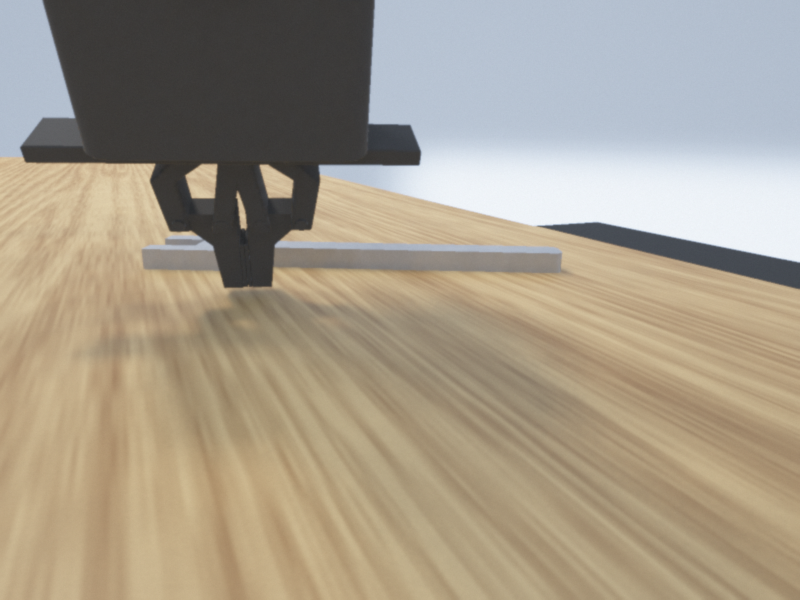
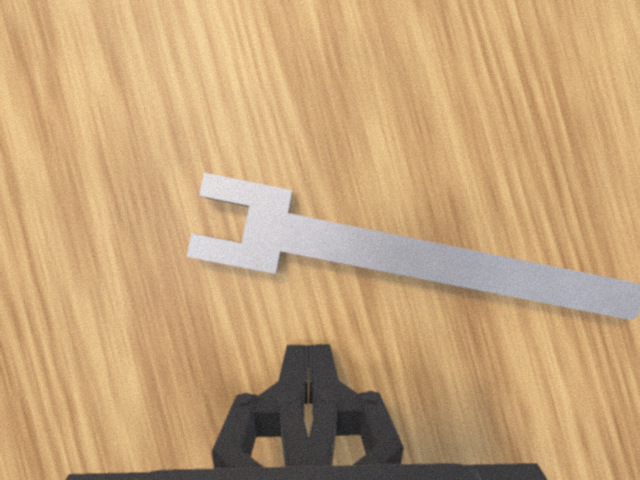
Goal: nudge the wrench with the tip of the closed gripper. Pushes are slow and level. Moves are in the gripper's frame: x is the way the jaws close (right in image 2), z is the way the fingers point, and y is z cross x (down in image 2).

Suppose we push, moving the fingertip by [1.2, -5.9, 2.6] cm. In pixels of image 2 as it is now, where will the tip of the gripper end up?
[335, 207]

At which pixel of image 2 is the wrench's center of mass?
[398, 255]

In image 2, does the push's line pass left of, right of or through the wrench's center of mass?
Left of it

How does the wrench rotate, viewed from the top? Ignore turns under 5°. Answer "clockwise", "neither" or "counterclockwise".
clockwise
